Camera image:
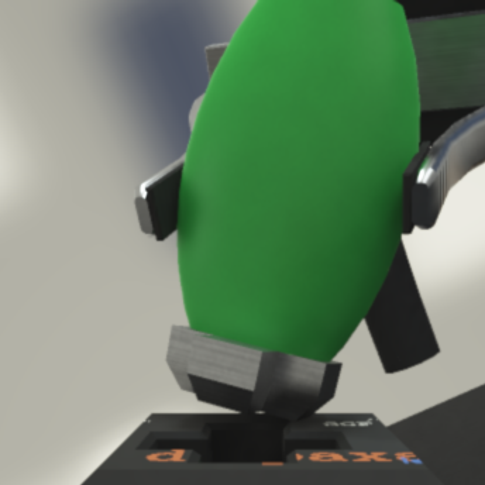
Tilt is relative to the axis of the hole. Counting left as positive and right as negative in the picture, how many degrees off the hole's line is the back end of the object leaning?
-12°
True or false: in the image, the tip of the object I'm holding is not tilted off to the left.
False
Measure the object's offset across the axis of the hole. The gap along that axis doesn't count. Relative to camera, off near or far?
Far
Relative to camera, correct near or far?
Near
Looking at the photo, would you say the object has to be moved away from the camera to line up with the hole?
No
